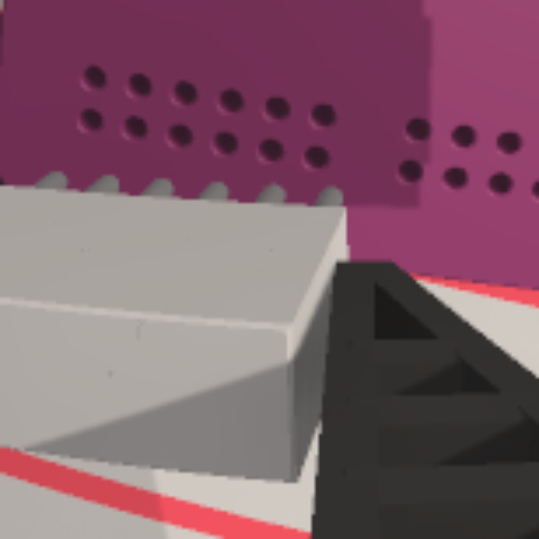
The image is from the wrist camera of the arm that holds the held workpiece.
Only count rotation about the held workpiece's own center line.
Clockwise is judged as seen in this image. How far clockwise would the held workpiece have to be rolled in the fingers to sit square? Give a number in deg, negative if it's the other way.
-1

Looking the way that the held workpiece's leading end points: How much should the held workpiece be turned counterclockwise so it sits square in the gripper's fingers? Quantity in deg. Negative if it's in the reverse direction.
1
